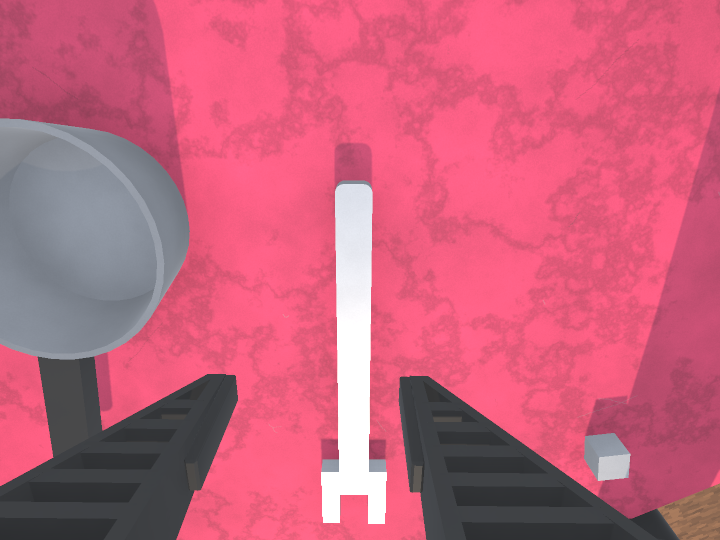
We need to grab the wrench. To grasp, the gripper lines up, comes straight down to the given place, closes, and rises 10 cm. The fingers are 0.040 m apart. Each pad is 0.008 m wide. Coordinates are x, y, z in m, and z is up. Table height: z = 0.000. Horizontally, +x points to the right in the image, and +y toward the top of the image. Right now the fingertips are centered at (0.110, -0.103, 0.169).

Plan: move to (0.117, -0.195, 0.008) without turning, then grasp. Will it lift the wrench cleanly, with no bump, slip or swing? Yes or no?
Yes

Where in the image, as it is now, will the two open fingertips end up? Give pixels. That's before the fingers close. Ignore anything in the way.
(324, 361) and (386, 362)
